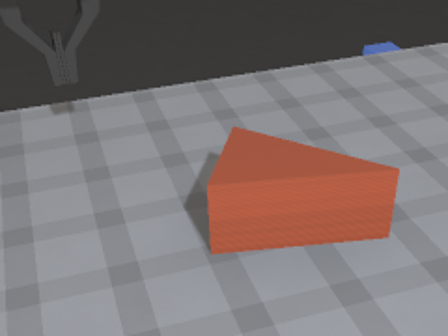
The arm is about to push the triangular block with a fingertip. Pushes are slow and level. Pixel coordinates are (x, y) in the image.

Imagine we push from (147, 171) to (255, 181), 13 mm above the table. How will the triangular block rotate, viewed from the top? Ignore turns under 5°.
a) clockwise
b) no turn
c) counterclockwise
a
